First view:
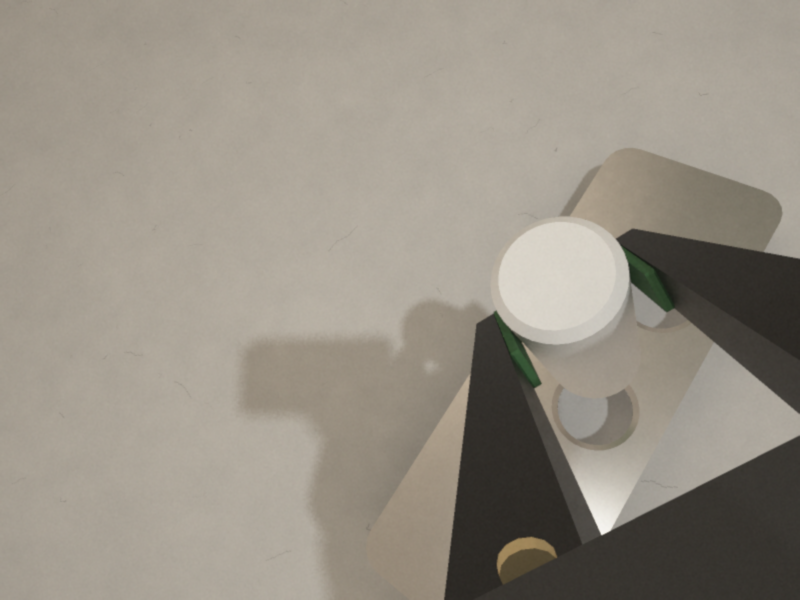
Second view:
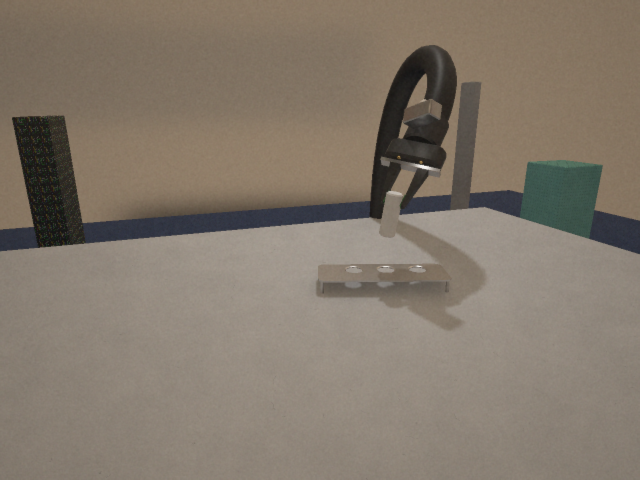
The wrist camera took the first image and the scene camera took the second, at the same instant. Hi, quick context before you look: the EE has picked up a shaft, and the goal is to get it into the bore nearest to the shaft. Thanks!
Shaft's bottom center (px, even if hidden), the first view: [593, 355]
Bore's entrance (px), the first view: [594, 407]
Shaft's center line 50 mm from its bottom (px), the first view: [566, 299]
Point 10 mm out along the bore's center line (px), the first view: [595, 401]
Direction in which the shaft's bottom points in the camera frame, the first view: [0.39, 0.30, 0.87]
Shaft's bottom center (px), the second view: [386, 235]
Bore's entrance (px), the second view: [385, 269]
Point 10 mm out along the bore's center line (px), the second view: [386, 262]
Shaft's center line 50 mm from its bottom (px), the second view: [393, 202]
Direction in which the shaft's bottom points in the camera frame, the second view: [-0.13, 0.93, 0.34]
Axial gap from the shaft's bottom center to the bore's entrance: 53.7 mm
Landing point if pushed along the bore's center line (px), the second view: [385, 269]
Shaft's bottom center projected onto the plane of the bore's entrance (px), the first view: [591, 401]
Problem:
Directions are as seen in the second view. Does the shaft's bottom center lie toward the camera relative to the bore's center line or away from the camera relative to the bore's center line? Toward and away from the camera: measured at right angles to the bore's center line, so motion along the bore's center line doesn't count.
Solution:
Toward
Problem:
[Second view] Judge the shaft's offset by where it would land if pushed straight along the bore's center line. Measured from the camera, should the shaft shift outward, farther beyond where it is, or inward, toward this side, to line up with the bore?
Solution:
Outward
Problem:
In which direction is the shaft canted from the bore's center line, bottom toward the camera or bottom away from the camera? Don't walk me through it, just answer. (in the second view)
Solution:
Away
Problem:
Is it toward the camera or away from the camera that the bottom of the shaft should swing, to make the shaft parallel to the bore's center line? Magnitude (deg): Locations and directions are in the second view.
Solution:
Toward, 2.1 deg
